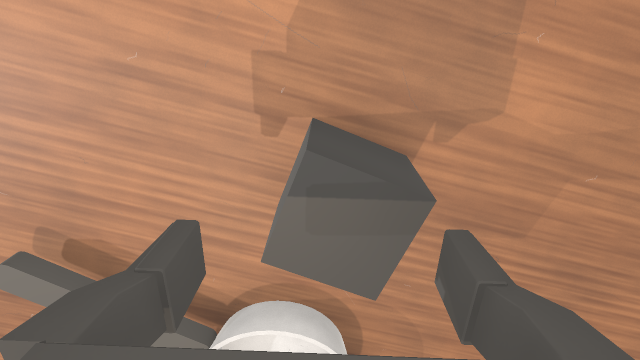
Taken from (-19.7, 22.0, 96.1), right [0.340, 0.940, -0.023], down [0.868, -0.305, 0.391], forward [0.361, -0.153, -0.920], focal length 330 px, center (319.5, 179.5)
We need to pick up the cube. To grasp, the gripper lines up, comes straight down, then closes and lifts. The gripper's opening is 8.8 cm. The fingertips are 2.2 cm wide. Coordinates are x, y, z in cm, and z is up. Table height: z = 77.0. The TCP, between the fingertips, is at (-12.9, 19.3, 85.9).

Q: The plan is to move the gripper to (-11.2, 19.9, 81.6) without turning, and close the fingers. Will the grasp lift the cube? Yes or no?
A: Yes

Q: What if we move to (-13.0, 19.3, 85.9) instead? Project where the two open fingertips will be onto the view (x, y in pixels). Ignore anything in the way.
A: (201, 245) and (438, 254)

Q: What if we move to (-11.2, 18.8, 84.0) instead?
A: (225, 257) and (422, 265)
